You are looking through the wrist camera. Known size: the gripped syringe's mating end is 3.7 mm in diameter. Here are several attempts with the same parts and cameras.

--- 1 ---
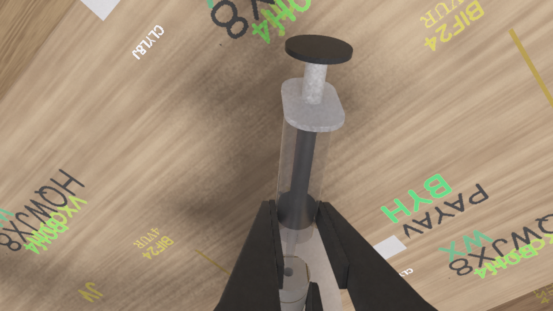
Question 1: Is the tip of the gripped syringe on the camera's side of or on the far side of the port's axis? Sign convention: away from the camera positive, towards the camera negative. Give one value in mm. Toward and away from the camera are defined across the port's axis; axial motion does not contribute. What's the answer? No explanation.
1.2
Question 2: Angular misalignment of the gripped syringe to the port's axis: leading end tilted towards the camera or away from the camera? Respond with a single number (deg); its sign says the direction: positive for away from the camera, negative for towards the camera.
-1.9
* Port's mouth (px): (288, 271)
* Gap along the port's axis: 3.1 mm

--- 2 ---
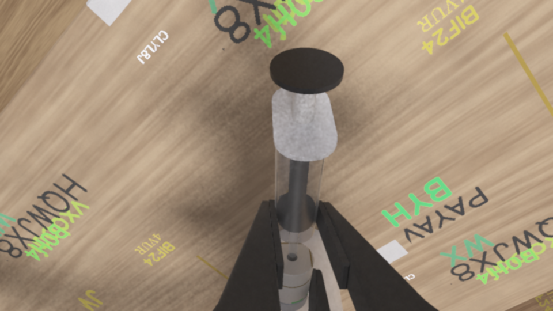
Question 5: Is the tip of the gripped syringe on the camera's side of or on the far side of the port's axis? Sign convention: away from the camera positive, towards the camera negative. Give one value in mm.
1.0
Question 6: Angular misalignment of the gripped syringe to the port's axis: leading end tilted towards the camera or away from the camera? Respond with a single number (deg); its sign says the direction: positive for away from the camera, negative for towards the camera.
11.2
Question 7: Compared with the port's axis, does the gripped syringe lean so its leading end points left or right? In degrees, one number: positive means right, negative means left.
1.8
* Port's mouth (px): (292, 257)
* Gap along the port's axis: 0.4 mm

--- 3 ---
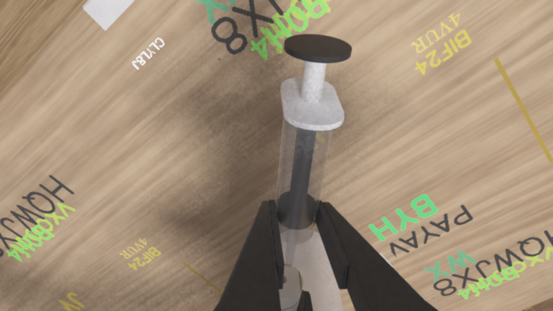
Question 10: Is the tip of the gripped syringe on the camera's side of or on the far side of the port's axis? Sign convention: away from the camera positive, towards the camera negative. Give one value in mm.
0.4
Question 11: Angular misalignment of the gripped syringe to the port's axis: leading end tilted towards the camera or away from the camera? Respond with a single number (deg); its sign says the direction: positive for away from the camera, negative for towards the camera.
0.9
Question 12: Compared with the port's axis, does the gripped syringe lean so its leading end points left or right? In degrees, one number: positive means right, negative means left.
2.9
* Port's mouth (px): (281, 279)
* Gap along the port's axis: 8.9 mm

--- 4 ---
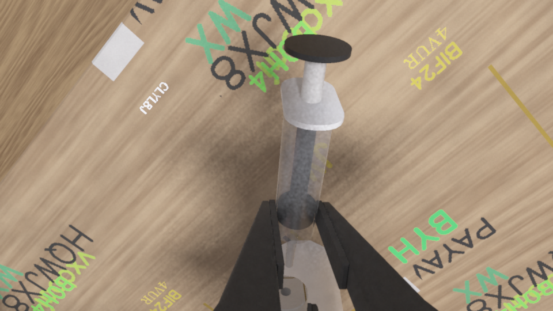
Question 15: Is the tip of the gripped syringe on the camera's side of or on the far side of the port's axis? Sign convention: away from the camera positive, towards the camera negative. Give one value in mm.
2.3
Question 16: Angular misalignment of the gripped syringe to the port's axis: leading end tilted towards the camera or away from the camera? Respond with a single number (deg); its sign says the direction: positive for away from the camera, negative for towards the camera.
6.6
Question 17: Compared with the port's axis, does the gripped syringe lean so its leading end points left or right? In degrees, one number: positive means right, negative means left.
-3.7
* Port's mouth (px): (285, 291)
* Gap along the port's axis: 12.0 mm

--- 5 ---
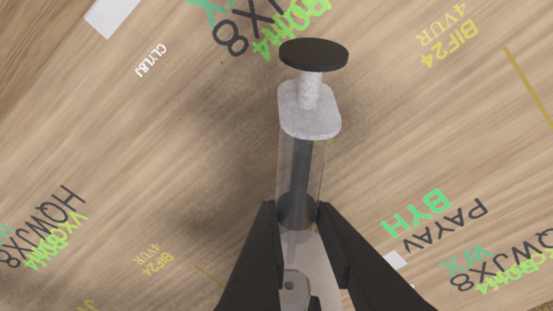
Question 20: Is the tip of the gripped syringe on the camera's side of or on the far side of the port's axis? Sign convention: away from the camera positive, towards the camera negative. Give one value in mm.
4.7
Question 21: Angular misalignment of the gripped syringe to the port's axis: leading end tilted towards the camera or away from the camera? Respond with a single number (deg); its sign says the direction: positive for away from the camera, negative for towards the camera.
3.8
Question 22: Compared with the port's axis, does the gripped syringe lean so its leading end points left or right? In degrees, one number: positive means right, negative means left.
0.8
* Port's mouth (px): (289, 285)
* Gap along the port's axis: 8.4 mm

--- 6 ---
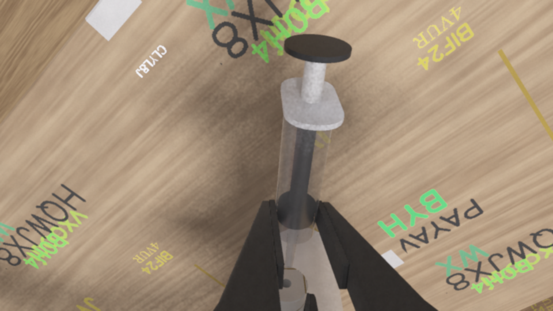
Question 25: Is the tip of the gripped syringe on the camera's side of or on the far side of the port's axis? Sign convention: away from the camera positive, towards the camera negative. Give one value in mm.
-0.1
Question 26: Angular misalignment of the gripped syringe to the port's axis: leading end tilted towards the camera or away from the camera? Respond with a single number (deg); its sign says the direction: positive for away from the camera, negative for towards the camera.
-0.1
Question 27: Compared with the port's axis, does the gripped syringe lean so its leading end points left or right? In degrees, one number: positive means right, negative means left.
0.3
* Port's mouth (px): (286, 283)
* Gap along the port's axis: 11.5 mm

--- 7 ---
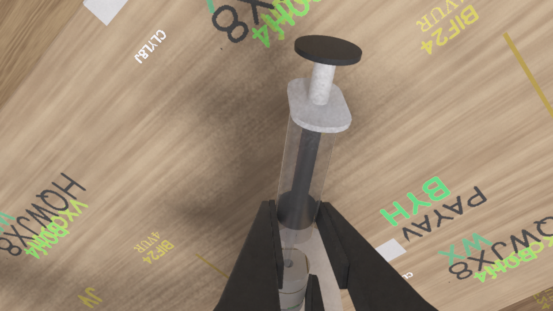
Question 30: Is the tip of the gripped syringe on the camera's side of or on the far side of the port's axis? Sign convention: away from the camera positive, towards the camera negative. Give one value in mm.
-2.6
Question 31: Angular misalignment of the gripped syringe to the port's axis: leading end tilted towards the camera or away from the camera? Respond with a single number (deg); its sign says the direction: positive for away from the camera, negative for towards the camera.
-0.6
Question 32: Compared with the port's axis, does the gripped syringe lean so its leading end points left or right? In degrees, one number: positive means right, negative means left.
-2.5
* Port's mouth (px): (288, 263)
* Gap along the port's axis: 2.6 mm

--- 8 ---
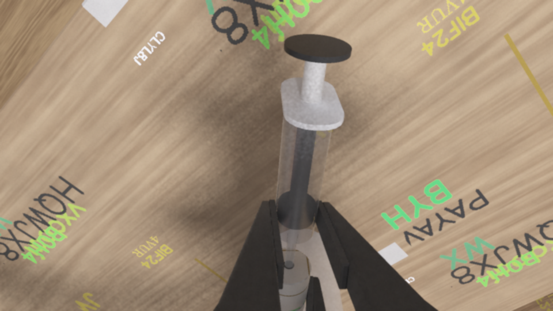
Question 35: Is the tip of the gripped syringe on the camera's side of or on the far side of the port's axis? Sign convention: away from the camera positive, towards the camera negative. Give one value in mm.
0.0
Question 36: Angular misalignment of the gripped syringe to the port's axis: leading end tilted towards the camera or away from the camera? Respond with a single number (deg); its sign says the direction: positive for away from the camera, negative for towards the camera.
0.0
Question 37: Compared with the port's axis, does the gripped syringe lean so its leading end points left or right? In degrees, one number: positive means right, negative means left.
0.0
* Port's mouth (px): (288, 264)
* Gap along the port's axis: 0.2 mm
